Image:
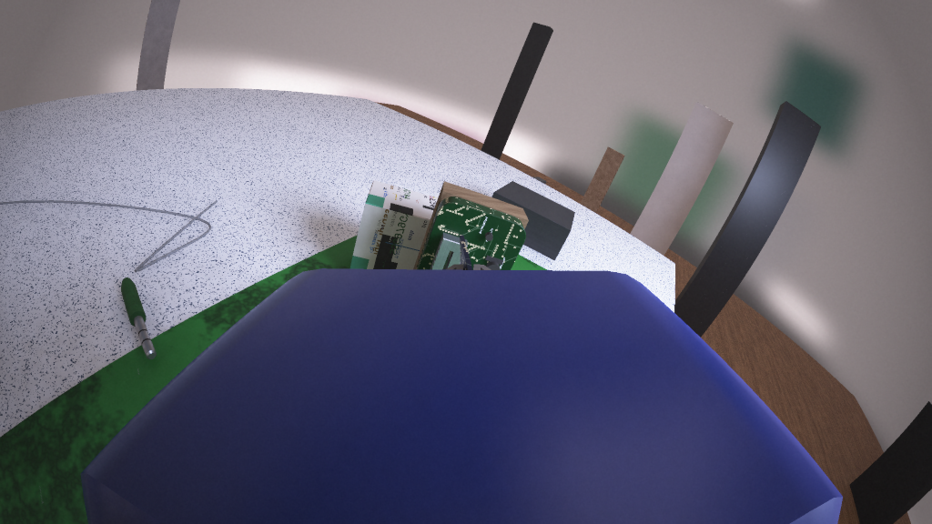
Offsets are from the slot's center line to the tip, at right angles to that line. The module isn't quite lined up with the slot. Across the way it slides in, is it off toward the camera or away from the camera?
toward
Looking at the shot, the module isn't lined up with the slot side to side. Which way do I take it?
Left
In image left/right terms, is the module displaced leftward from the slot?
No
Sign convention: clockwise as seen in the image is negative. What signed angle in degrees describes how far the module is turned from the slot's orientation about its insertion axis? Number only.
20.6
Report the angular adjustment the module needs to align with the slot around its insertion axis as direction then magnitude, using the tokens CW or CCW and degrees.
CW 20.6
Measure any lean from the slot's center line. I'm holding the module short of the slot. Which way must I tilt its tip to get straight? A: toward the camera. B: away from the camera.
A
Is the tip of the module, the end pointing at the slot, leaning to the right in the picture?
No
